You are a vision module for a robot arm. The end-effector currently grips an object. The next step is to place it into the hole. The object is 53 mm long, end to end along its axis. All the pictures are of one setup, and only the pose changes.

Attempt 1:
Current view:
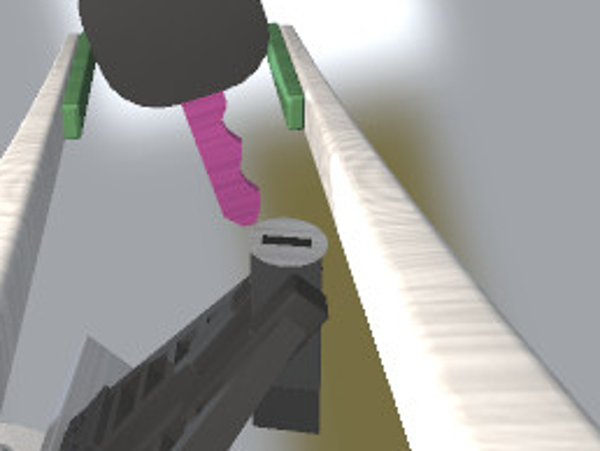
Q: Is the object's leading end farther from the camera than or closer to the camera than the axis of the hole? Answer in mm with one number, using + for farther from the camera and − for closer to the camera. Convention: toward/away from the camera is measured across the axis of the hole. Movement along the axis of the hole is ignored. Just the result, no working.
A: 4
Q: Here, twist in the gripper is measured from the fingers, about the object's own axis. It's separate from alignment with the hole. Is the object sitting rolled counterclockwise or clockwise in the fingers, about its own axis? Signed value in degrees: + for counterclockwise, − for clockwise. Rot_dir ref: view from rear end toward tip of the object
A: 0
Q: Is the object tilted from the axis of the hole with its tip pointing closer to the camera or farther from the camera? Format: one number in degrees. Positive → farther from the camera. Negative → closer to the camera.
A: 3

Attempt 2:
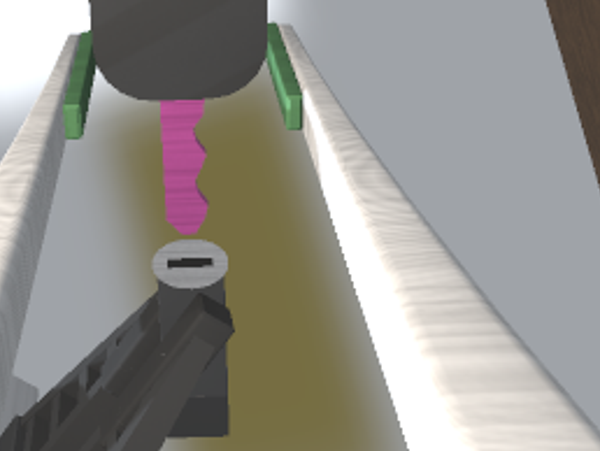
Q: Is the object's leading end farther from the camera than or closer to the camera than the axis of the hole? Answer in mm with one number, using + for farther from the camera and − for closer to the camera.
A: 0
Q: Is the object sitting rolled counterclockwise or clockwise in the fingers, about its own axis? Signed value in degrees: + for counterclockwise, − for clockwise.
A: 0
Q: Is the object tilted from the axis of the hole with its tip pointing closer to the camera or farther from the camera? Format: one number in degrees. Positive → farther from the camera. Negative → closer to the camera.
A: 0

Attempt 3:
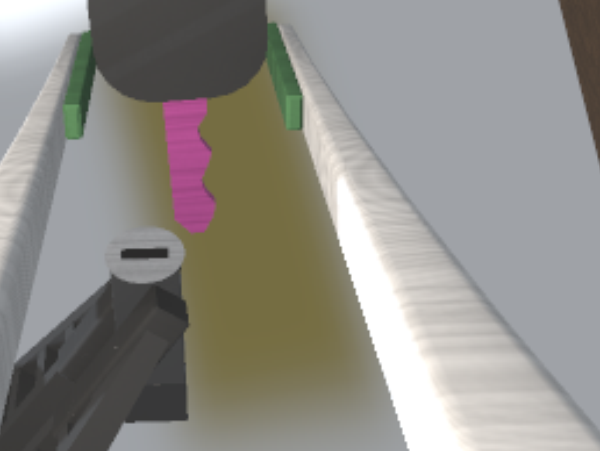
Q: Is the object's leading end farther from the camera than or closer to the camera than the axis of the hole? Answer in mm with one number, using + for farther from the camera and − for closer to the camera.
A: 5
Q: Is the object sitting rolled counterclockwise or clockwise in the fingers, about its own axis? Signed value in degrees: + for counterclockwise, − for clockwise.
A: 0
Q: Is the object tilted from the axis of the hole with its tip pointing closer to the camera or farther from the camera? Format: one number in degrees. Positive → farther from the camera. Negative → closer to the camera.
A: -4

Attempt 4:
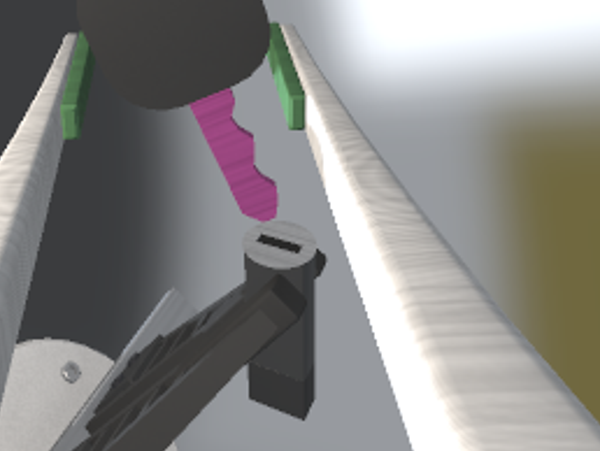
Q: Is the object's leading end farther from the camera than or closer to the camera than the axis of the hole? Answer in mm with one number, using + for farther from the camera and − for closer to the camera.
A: -6
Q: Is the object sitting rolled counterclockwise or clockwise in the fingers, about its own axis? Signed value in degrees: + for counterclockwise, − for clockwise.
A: 0

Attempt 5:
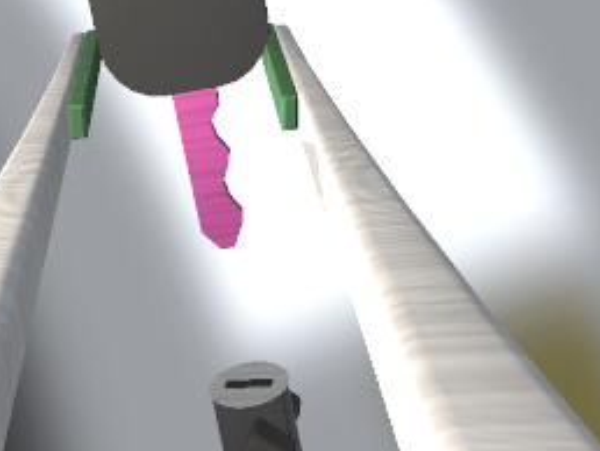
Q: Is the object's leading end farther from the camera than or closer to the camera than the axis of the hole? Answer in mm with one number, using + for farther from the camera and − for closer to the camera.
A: -2
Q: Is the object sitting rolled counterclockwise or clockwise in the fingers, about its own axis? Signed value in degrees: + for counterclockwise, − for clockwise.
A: -11
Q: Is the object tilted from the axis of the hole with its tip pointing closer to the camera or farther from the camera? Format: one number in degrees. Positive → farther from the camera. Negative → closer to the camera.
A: 1

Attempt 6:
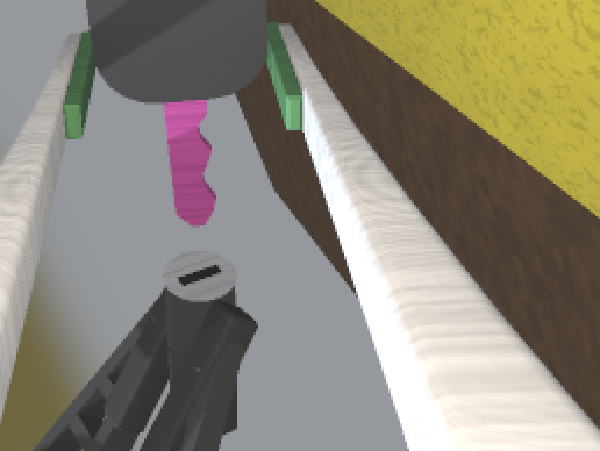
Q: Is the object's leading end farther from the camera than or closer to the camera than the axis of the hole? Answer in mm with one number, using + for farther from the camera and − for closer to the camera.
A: 0
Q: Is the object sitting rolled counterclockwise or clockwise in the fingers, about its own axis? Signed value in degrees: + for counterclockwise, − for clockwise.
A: 0
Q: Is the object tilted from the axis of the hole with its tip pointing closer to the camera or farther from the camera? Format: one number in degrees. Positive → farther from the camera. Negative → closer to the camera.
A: 4

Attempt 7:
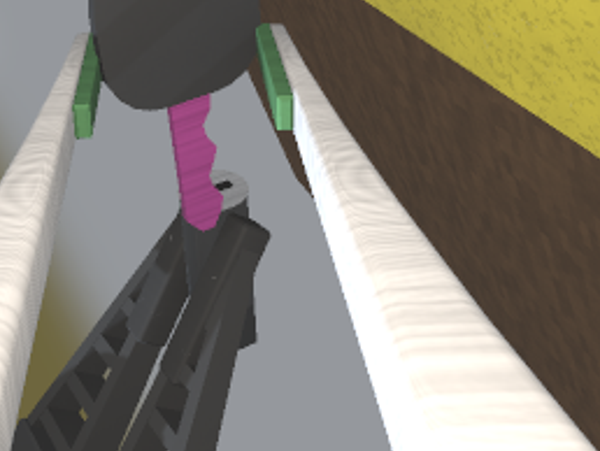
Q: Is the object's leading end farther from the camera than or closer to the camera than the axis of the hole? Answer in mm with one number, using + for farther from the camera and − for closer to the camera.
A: -11
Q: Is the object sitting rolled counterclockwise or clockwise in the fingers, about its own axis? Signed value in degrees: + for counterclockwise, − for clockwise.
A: 24
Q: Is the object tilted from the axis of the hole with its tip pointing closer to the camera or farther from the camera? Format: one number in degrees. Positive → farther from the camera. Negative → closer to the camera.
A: 1

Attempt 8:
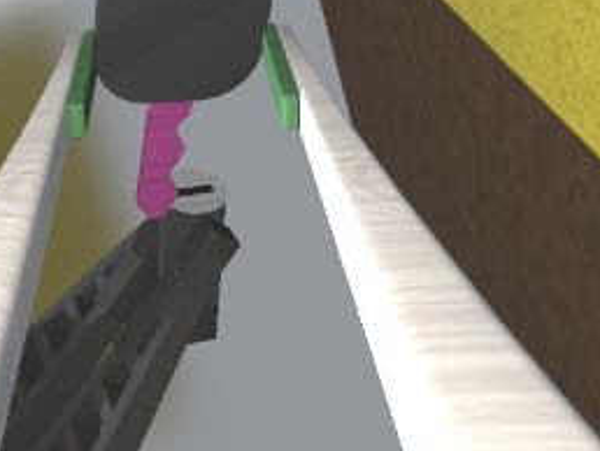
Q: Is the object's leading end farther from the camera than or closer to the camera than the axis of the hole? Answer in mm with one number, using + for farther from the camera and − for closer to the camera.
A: -11
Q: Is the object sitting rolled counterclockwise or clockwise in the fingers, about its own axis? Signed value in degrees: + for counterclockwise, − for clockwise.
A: 14
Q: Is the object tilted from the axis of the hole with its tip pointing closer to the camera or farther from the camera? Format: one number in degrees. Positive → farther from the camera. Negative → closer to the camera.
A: 5
